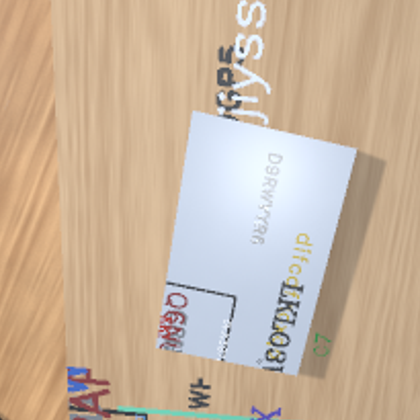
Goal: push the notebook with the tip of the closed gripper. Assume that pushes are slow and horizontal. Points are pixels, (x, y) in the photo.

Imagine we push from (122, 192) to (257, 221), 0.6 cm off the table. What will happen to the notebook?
It slides, and turns clockwise by about 25° (seen from above).
